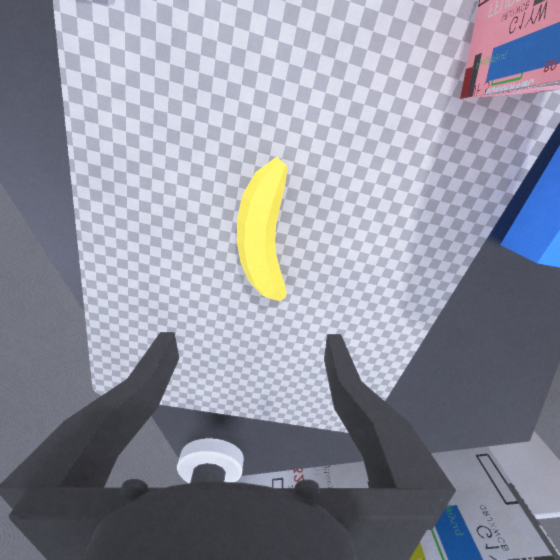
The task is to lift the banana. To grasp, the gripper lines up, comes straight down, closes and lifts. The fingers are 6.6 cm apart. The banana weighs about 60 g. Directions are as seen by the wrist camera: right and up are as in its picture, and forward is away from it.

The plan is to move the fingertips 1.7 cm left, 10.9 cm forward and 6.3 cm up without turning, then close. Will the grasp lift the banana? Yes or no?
Yes

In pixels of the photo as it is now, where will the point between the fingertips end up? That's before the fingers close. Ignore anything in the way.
(245, 240)

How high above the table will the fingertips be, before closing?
1.1 cm

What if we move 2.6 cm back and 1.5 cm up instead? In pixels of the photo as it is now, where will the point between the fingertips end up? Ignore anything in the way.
(244, 321)

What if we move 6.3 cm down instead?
(251, 486)

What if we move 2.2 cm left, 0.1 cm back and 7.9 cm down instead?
(202, 523)

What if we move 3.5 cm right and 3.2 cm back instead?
(347, 370)

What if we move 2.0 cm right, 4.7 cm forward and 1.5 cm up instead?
(292, 304)

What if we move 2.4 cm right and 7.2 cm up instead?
(304, 185)

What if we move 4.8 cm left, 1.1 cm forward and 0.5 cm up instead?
(155, 330)

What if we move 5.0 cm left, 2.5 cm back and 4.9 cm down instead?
(104, 502)
